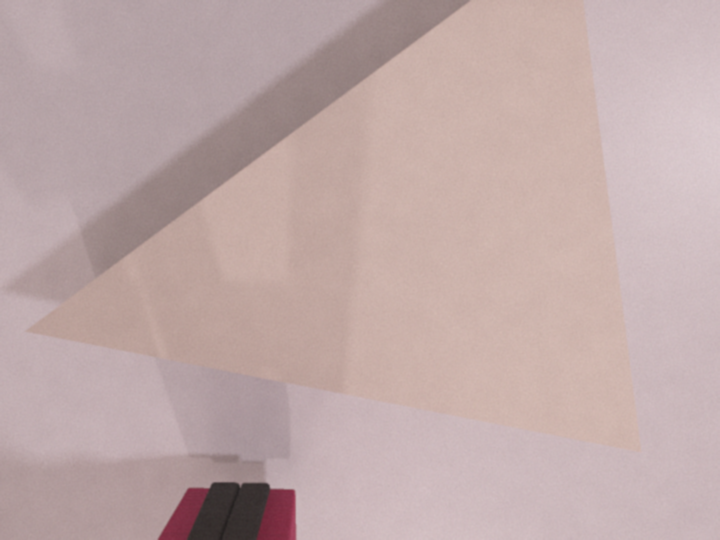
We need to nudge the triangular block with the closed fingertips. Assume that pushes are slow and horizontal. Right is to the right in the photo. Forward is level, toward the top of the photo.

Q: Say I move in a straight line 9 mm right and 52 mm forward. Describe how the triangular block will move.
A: It slides, and turns clockwise by about 25° (seen from above).

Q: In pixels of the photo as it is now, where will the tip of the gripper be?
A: [279, 246]

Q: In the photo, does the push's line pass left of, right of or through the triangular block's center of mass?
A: Left of it
